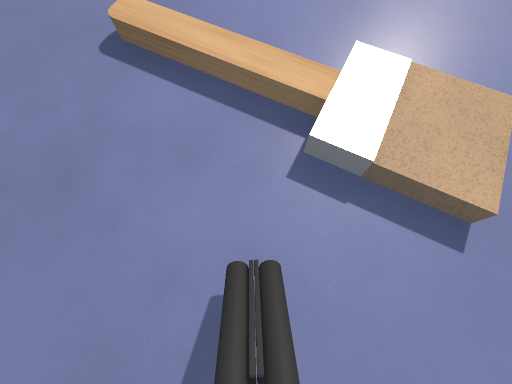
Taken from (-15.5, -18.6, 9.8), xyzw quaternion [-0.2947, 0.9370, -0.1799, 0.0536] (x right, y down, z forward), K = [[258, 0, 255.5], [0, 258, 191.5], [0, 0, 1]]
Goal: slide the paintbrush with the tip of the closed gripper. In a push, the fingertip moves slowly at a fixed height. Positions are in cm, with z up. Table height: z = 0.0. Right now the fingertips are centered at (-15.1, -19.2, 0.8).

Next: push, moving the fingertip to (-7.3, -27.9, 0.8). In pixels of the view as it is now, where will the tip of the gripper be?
(225, 28)

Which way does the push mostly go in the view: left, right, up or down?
up

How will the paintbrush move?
It slides, and turns clockwise by about 15° (seen from above).
